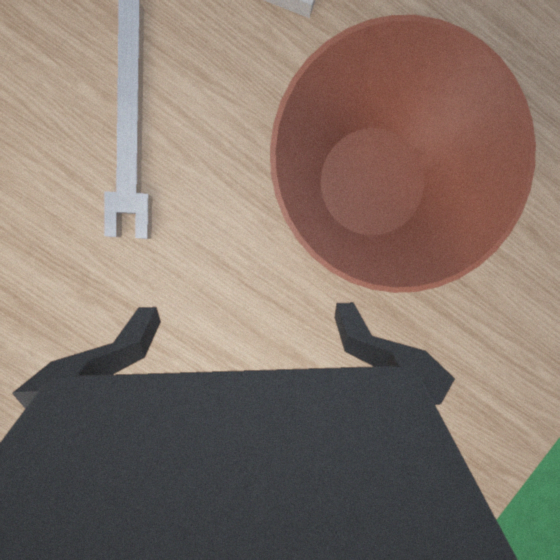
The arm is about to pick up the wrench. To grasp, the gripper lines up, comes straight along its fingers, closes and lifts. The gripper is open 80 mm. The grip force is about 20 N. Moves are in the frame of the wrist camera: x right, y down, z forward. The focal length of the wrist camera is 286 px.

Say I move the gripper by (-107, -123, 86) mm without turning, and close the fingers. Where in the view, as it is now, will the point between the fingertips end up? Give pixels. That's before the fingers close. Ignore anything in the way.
(119, 137)

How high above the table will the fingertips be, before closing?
8 mm

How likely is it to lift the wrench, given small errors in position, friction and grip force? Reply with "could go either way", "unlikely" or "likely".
likely
